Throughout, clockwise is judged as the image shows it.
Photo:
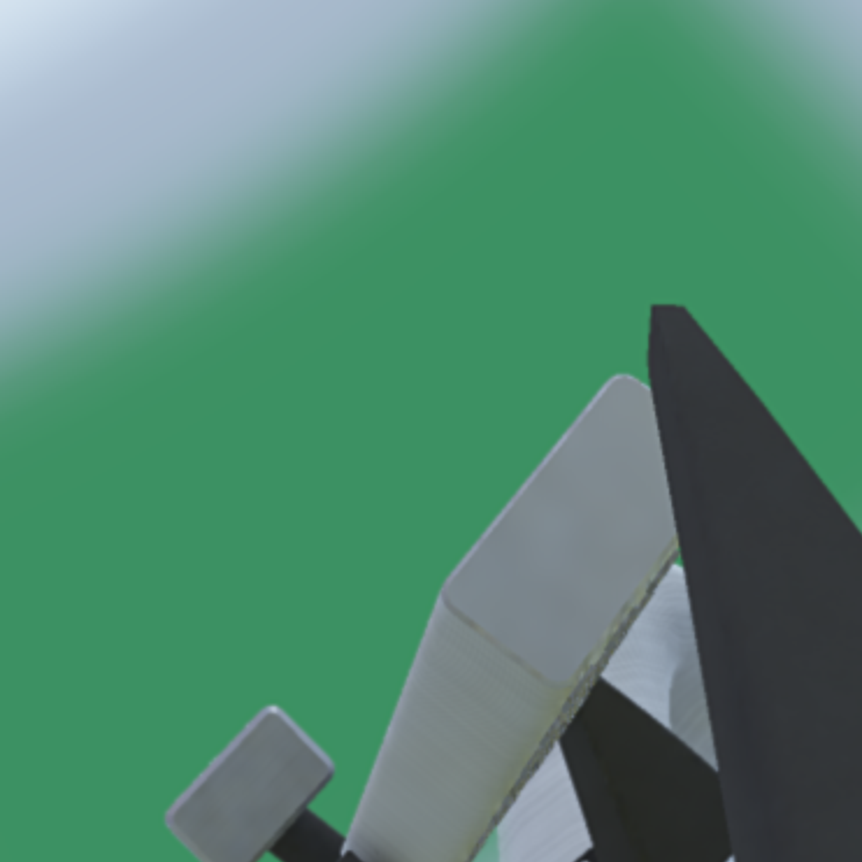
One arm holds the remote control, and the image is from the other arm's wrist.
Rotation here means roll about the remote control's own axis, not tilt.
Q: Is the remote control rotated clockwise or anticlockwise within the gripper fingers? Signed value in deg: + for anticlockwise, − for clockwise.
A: 5
